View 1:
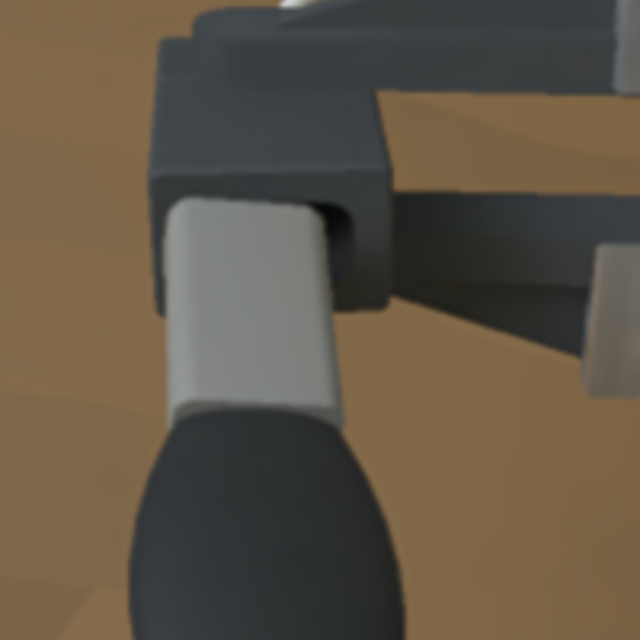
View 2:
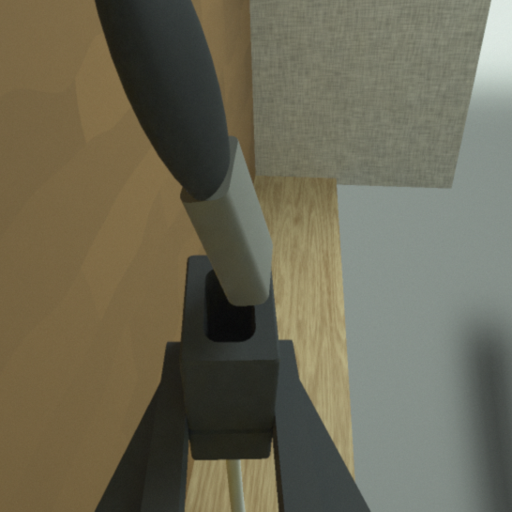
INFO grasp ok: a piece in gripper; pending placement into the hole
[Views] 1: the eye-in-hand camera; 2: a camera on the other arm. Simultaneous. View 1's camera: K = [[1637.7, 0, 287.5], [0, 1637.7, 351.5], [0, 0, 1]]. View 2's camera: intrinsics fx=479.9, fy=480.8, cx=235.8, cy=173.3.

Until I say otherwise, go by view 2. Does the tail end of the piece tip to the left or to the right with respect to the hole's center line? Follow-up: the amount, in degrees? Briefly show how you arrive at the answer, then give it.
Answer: Tip at (252, 272)
30 mm back along its center line: (188, 111)
If it were straight, that would be at (257, 98)
The difference has a component of 69.5 px to the left
At about 8.64 px/mm, that's 69.5 / 8.64 = 8.0 mm
Its tail end leans asin(8.0 / 30) = 15° that way, so its tip points to the right
Answer: 15 deg left

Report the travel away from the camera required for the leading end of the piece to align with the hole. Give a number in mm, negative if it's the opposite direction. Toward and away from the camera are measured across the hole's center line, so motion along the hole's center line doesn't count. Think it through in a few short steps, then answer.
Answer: View 2: tip at (252, 272), hole at (229, 302)
View 1: tip at (243, 229), hole at (272, 244)
Let g be the gap along the axis, d the offset away from view 2's camera, and s the offset to the right in view 2
s ≈ 3.5 mm
In view 2 it looks 4.4 mm out along the axis: 0.61 g + 0.79 d - 0.03 s = 4.4
In view 1 it looks -2.3 mm across the axis (right is positive): -1.0 d + 0.08 s = -2.3
Solving: g = 4.0 mm, d = 2.6 mm
Answer: -2.6

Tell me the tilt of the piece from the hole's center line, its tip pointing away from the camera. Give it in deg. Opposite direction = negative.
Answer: +2

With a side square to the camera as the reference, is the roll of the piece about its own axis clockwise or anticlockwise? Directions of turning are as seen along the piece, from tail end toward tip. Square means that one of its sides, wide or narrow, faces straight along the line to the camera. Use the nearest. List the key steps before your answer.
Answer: Across its tip, its midline runs from (233, 273) to (270, 270)
Square to the camera, that would run from (234, 279) to (269, 264)
So it's rolled about 23° clockwise
Answer: Clockwise

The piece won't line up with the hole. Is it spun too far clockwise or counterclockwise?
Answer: It's spun 8° too far clockwise.

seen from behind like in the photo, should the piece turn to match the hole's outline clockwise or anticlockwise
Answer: anticlockwise

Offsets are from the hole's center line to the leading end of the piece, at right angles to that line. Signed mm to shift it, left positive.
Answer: 3.5 mm

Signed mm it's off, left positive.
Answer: -3.5 mm
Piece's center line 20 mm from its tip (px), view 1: (255, 415)
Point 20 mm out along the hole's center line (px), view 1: (280, 370)
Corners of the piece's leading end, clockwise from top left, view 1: (174, 197), (321, 207), (309, 260), (166, 251)
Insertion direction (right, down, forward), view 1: [-0.04, -0.52, 0.85]
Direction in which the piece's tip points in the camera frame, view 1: [-0.06, -0.73, 0.68]
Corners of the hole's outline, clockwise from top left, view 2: (205, 267), (252, 267), (256, 341), (202, 342)
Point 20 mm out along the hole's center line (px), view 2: (228, 204)
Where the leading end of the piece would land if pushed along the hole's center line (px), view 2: (251, 289)
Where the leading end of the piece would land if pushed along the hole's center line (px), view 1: (242, 207)

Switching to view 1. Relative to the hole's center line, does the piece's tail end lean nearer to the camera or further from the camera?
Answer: Further
